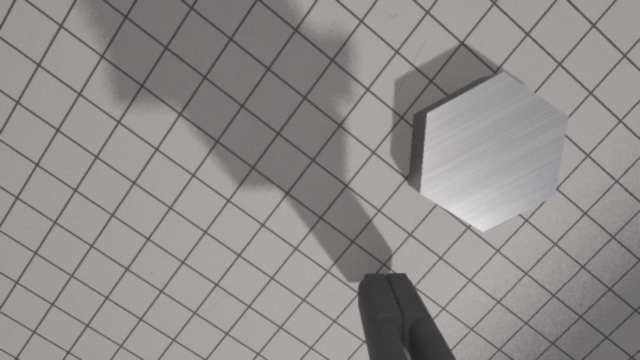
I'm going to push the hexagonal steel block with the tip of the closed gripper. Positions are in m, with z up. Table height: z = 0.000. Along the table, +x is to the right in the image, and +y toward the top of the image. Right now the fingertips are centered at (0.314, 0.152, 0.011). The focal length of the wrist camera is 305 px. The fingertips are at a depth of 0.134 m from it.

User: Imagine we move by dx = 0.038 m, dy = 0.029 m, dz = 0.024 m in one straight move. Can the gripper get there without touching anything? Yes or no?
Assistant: Yes
